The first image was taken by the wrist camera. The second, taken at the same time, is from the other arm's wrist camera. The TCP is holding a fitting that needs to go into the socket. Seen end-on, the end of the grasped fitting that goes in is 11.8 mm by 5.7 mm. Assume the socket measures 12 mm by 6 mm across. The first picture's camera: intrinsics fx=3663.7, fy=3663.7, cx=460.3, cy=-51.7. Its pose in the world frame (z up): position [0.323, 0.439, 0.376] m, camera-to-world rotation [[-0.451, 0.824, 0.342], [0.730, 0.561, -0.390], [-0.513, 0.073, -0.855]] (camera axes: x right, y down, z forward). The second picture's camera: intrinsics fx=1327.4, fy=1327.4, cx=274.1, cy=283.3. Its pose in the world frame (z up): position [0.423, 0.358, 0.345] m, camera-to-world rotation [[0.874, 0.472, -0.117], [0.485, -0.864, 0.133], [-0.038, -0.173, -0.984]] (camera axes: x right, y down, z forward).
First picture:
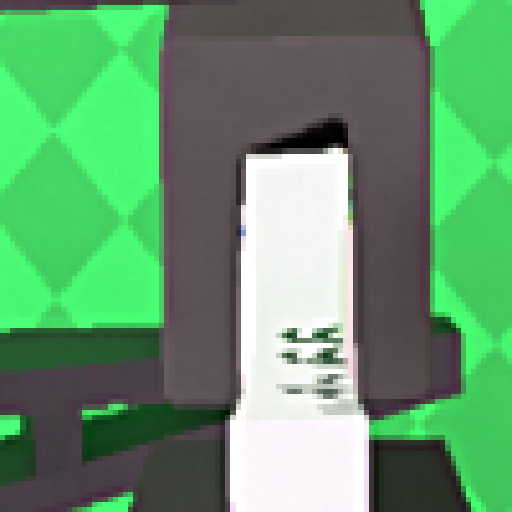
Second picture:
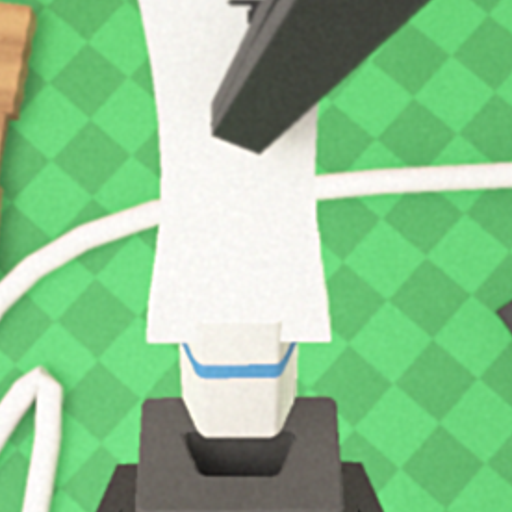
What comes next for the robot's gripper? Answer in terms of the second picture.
It's lined up and straight, so guide it straight in.

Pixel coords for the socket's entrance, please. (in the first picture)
(297, 224)

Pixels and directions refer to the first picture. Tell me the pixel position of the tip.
(297, 250)

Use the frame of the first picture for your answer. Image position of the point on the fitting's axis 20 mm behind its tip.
(298, 346)

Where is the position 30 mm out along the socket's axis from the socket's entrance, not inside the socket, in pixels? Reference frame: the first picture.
(298, 367)

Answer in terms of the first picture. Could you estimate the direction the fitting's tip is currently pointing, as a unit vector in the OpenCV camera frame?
[-0.05, -0.16, 0.99]

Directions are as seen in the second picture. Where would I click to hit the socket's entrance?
(239, 451)

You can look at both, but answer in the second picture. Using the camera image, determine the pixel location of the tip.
(239, 415)

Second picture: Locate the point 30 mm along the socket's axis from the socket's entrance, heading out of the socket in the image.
(238, 253)

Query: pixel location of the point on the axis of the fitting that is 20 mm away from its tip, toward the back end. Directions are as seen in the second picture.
(238, 282)

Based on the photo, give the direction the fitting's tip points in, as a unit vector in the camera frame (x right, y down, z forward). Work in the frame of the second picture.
[-0.02, 0.69, 0.72]

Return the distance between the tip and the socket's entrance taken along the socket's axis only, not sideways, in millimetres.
6 mm

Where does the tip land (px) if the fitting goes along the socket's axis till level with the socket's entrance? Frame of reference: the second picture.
(239, 451)

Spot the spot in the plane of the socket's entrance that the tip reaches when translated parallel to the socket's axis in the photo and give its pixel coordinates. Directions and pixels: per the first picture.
(297, 224)

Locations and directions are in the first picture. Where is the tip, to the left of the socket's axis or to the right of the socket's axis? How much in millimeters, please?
0 mm
